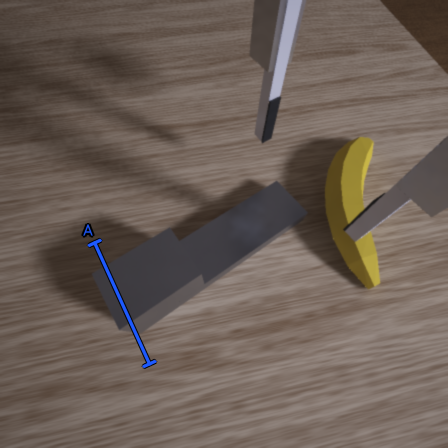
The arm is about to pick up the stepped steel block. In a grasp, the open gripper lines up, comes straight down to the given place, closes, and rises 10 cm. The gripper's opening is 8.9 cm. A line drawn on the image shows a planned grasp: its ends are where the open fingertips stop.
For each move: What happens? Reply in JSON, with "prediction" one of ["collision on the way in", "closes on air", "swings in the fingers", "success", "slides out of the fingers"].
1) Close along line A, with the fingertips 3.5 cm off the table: {"prediction": "swings in the fingers"}
